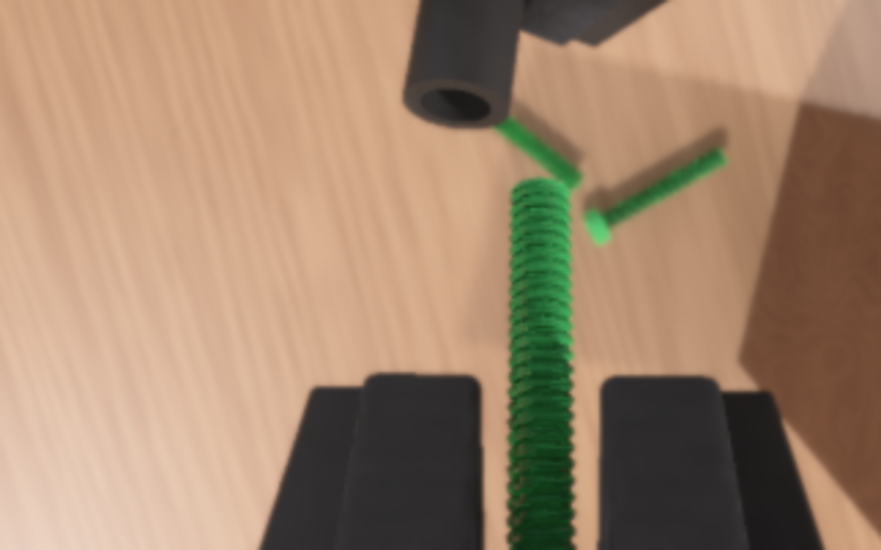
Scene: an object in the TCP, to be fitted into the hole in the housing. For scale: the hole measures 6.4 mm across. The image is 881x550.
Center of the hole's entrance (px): (455, 105)
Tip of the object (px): (540, 190)
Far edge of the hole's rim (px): (454, 121)
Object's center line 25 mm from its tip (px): (541, 533)
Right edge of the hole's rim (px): (491, 110)
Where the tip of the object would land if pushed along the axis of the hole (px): (551, 84)
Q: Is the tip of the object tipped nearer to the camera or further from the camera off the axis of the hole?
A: Further
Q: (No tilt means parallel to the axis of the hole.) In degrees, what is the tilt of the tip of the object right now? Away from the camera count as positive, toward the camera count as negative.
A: +4.4°
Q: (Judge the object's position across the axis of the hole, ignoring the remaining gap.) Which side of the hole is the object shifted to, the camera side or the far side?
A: The camera side, 6 mm.
